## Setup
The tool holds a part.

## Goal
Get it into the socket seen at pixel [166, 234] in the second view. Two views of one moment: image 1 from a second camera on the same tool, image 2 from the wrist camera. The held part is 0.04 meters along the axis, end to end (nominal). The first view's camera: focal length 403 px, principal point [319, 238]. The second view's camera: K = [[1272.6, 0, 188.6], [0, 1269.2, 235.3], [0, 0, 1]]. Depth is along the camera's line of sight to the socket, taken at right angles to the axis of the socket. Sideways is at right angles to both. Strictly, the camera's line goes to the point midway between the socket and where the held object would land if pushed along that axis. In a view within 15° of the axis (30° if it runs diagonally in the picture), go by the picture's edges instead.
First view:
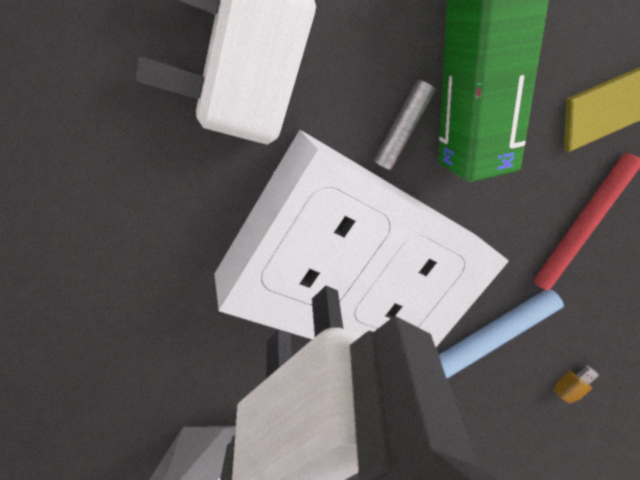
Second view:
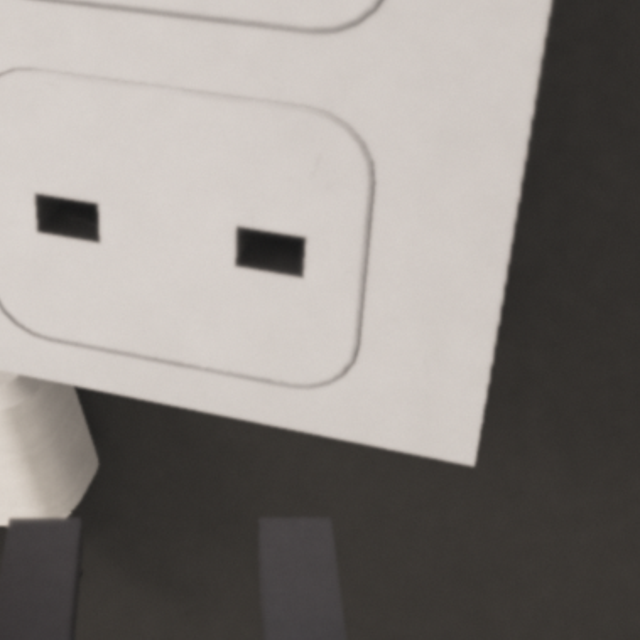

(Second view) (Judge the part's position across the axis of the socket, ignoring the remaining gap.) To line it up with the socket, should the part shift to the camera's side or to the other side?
the camera's side
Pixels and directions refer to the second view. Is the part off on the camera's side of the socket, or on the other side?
the other side
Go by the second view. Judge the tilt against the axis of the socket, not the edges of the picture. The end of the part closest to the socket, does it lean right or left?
It leans left.
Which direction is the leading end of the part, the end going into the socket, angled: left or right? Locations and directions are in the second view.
left
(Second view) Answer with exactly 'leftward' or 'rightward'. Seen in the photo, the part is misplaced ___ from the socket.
rightward
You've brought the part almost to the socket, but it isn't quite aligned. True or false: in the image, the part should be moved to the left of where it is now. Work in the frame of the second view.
True
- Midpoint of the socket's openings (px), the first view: [326, 253]
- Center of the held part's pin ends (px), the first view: [300, 315]
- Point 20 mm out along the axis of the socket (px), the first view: [346, 287]
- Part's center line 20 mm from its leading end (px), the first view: [304, 385]
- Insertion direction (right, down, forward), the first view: [-0.28, -0.48, 0.83]
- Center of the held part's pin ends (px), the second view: [170, 529]
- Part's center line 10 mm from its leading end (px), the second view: [168, 620]
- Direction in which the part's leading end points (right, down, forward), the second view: [0.00, -0.56, 0.83]
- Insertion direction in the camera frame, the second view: [0.30, -0.50, 0.81]
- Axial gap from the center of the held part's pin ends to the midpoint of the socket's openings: 28 mm
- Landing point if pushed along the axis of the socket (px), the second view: [249, 352]
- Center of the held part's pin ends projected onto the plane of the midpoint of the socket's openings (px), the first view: [280, 261]
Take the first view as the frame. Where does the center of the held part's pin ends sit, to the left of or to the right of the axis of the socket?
Left
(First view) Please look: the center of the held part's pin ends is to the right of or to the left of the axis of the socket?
Left
